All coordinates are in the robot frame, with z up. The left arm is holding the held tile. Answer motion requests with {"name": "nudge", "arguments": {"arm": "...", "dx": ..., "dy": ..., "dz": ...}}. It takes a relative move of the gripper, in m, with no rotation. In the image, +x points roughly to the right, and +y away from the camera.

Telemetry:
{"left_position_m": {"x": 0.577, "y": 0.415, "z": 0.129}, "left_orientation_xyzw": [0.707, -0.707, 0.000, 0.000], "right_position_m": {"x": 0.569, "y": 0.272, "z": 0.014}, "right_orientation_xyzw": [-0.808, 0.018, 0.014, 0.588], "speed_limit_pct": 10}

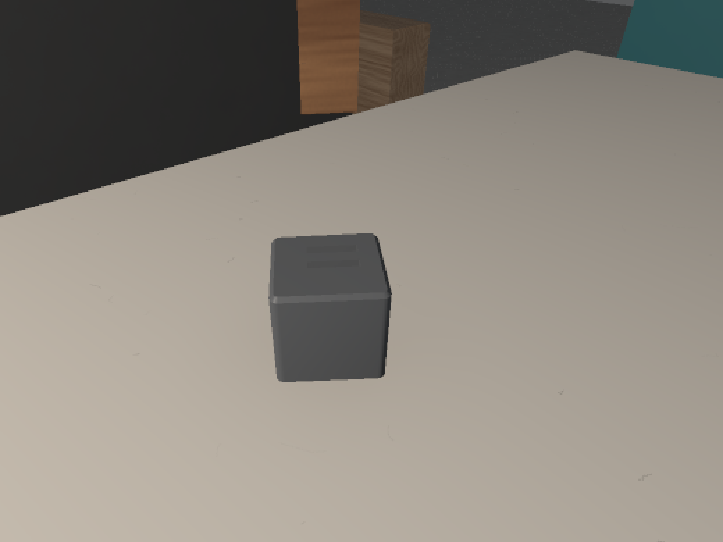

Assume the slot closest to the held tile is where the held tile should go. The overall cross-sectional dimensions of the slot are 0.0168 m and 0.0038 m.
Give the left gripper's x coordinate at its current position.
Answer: 0.577 m
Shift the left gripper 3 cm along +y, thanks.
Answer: {"name": "nudge", "arguments": {"arm": "left", "dx": 0.000, "dy": 0.030, "dz": 0.000}}
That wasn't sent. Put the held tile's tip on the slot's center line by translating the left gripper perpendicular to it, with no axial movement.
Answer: {"name": "nudge", "arguments": {"arm": "left", "dx": 0.001, "dy": 0.000, "dz": 0.000}}
